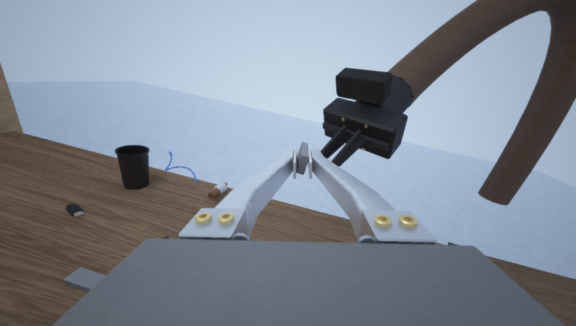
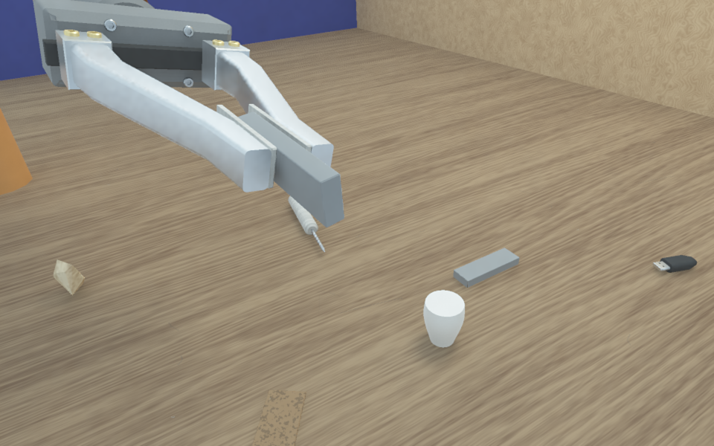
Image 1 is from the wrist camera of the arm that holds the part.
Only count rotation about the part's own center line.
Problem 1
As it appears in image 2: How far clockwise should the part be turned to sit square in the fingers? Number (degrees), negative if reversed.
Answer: 17.2
